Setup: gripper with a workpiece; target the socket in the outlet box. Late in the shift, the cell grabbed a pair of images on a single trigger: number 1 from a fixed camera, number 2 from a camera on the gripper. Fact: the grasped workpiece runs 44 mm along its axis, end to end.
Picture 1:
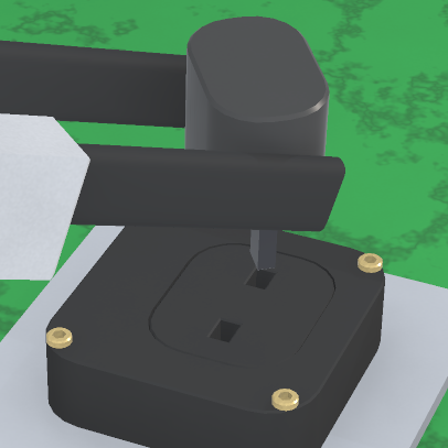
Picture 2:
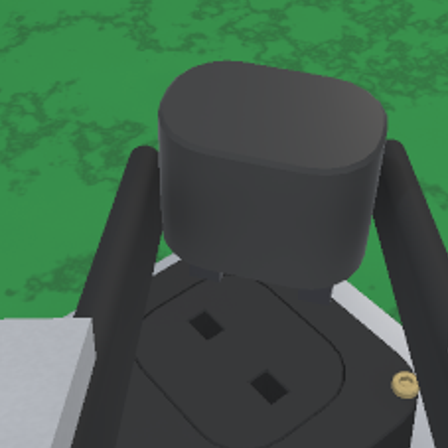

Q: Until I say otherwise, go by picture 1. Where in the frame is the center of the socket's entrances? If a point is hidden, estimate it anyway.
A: x=242, y=303
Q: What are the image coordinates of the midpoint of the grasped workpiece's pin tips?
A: x=249, y=230
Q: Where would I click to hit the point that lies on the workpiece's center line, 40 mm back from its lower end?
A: x=256, y=82
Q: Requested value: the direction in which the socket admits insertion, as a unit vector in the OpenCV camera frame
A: [-0.01, 0.80, 0.60]
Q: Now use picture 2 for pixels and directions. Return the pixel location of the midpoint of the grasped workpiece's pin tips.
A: x=260, y=285
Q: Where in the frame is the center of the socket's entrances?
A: x=236, y=354
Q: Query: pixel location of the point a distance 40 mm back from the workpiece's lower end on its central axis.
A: x=271, y=131
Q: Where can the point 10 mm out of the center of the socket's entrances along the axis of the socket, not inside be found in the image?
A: x=234, y=325
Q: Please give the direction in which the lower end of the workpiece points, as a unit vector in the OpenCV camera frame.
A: [-0.03, 0.73, 0.68]
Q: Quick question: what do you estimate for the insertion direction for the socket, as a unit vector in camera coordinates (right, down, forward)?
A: [0.03, 0.75, 0.66]
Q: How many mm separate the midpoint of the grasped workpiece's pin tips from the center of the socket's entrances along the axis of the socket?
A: 24.9 mm
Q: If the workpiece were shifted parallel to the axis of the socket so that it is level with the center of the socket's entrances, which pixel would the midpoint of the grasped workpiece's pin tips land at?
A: x=262, y=362
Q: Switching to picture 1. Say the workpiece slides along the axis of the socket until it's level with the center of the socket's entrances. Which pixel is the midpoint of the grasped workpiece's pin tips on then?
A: x=246, y=319
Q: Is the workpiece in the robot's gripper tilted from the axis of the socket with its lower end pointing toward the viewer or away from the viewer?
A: Away
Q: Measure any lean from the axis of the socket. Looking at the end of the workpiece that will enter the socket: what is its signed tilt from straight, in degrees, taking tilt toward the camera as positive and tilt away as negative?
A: -4°
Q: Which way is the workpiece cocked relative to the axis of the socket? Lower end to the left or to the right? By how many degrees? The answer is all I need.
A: Left, 1°
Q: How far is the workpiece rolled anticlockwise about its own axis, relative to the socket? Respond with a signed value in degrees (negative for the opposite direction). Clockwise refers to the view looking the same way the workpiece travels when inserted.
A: +37
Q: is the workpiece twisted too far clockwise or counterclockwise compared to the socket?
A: counterclockwise
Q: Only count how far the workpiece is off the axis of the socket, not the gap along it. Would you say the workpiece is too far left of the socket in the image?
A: No
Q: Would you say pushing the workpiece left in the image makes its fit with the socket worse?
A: No
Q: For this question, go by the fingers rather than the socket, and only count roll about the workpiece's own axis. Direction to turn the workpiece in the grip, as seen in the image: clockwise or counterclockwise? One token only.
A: counterclockwise
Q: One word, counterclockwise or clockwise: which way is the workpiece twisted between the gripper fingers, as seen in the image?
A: clockwise
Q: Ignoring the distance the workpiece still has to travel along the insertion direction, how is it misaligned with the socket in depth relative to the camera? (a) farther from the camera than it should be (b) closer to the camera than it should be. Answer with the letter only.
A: b
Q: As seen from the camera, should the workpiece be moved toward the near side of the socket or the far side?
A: far
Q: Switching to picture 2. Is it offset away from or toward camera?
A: Toward
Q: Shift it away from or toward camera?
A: Away
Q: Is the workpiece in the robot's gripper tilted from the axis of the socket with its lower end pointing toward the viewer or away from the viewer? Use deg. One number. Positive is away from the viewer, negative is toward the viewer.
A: +1
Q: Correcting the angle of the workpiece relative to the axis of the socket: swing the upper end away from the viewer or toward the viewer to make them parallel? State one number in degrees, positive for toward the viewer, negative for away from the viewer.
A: -1
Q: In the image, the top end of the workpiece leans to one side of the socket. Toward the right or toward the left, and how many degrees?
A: Toward the right, 4°
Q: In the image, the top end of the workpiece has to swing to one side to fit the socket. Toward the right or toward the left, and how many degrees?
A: Toward the left, 4°
